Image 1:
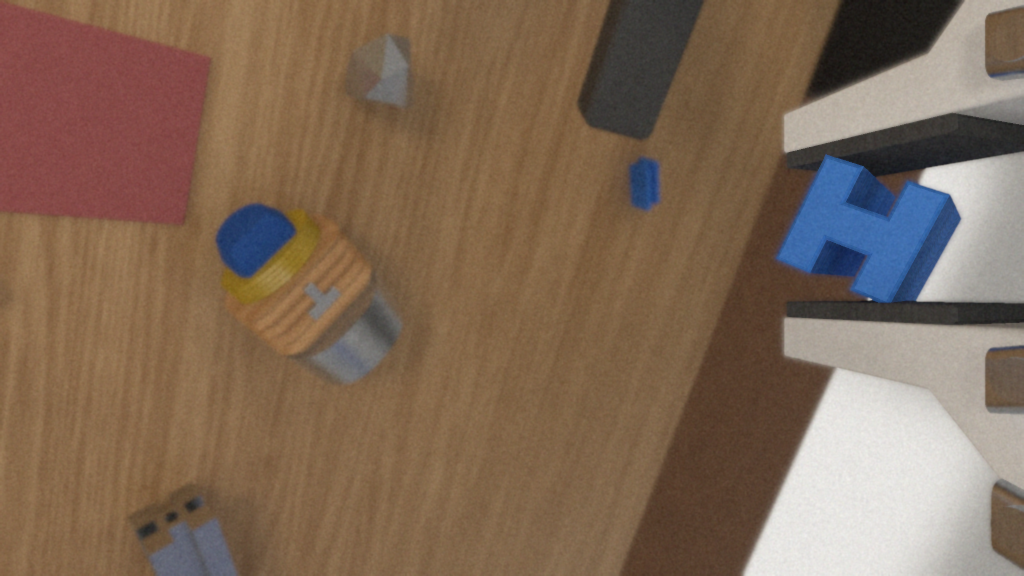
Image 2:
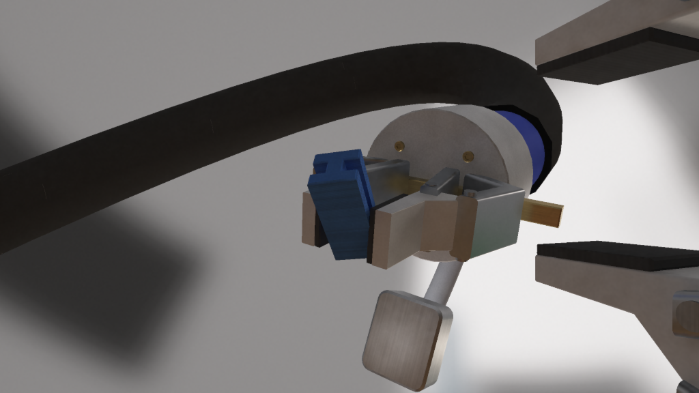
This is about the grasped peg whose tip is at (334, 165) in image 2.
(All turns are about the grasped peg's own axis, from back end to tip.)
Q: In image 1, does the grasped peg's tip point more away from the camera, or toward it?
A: away
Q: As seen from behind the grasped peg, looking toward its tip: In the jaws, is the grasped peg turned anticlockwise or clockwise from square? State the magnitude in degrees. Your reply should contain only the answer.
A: 25° clockwise
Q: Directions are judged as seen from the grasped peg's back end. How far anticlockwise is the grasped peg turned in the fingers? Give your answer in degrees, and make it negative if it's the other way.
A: -25
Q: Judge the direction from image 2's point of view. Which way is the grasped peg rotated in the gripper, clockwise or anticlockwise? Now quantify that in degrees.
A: 25° anticlockwise
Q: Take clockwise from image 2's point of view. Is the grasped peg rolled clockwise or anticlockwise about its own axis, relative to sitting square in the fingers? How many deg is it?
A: 25° anticlockwise
